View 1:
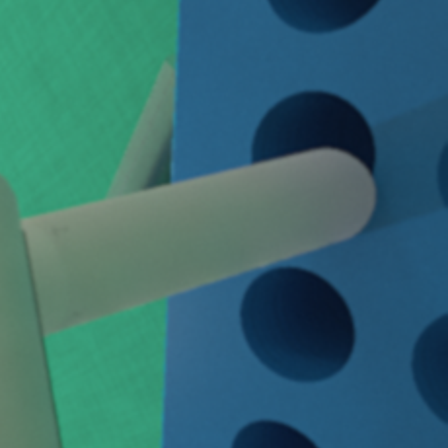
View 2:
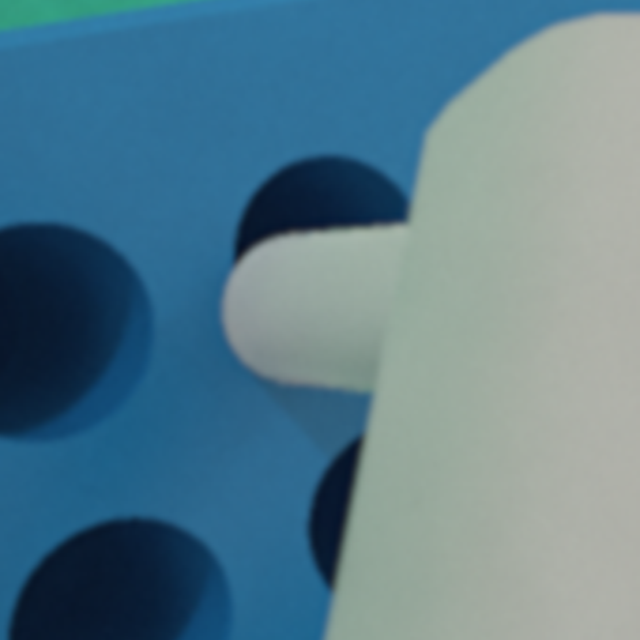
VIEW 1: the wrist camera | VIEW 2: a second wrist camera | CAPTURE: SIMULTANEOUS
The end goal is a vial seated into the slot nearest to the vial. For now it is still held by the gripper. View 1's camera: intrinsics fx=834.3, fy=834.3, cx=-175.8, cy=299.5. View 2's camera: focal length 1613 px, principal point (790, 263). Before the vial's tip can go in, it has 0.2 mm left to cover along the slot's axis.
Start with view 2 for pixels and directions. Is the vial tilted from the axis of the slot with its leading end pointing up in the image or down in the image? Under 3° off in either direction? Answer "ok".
ok

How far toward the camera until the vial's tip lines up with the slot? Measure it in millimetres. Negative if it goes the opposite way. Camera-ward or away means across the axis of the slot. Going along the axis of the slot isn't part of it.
-2.8

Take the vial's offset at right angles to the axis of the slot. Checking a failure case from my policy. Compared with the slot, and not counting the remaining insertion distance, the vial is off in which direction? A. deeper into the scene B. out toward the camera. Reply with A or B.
B
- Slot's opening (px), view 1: (309, 155)
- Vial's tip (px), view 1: (331, 194)
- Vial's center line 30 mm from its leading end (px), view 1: (106, 257)
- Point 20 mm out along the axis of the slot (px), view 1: (167, 189)
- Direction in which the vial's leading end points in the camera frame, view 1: [0.87, -0.22, 0.44]
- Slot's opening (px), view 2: (333, 253)
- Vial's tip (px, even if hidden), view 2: (291, 309)
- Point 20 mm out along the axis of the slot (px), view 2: (478, 244)
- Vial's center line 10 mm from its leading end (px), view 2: (356, 309)
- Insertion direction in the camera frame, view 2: [-0.61, 0.02, 0.79]
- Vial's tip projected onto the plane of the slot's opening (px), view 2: (290, 309)
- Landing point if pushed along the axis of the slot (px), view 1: (332, 194)
